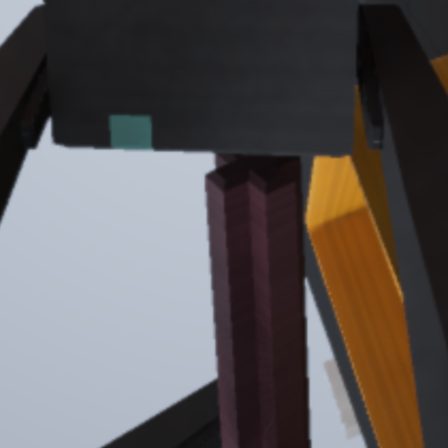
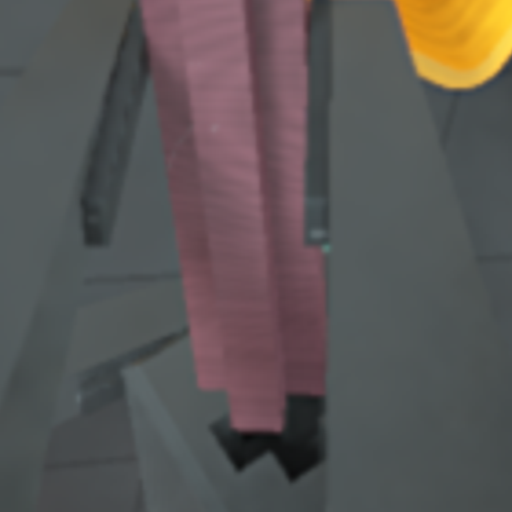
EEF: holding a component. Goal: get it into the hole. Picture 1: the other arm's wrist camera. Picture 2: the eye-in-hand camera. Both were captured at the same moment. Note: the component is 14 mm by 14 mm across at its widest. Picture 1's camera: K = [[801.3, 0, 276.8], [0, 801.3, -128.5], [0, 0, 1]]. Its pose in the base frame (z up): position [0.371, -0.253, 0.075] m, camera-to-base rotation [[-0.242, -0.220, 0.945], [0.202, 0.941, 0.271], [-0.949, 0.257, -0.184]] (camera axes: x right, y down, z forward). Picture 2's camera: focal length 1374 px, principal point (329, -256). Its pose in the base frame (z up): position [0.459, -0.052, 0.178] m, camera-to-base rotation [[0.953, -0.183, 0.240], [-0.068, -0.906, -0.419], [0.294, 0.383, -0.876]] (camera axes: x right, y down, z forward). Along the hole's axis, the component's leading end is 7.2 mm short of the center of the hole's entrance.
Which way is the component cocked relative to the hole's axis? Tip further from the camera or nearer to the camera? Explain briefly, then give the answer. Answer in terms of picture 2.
If it were straight, the component would be seen about 29° from end-on
It's seen about 31° from end-on
Its rear end leans 31 - 29 = 2° further from the camera, so its tip points nearer to the camera
=> nearer
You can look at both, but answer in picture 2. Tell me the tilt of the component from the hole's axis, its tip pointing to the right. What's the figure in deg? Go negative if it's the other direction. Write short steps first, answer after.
Tip at (264, 373)
50 mm back along its center line: (234, 67)
If it were straight, that would be at (247, 82)
The difference has a component of 12.6 px to the left
At about 10.99 px/mm, that's 12.6 / 10.99 = 1.1 mm
Its rear end leans asin(1.1 / 50) = 1° that way, so its tip points to the right
=> 1
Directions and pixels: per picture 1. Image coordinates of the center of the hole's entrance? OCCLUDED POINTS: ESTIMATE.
(244, 113)
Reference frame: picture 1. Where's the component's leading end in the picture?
(253, 160)
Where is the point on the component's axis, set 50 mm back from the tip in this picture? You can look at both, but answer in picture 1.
(266, 432)
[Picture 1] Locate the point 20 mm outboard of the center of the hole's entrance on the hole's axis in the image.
(244, 230)
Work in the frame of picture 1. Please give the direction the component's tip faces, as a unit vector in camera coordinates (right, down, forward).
[-0.04, -0.97, -0.22]
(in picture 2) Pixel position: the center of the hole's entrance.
(278, 411)
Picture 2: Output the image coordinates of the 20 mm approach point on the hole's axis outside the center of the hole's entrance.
(274, 315)
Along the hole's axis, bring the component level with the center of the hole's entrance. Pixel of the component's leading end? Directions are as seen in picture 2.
(266, 406)
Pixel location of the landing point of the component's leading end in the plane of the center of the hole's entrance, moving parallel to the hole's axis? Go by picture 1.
(253, 117)
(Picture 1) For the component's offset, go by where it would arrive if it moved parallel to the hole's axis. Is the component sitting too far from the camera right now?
No
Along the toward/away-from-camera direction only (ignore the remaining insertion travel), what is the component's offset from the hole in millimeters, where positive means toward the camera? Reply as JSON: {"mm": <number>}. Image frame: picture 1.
{"mm": 0.9}
